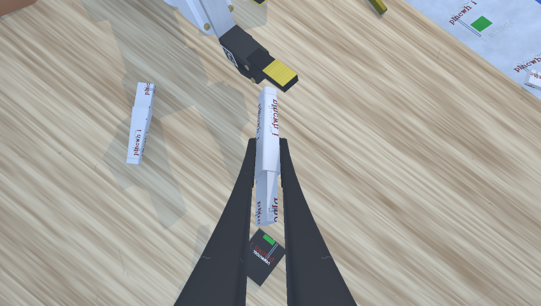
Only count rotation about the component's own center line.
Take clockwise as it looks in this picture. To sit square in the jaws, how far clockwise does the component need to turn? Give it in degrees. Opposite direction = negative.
-25
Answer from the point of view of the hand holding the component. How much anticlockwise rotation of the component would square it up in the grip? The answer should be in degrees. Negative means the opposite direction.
+25
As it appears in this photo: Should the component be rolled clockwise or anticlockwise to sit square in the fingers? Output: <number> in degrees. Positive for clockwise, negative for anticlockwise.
-25
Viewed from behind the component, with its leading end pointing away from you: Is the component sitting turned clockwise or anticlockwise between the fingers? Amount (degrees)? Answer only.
Clockwise, 25 degrees
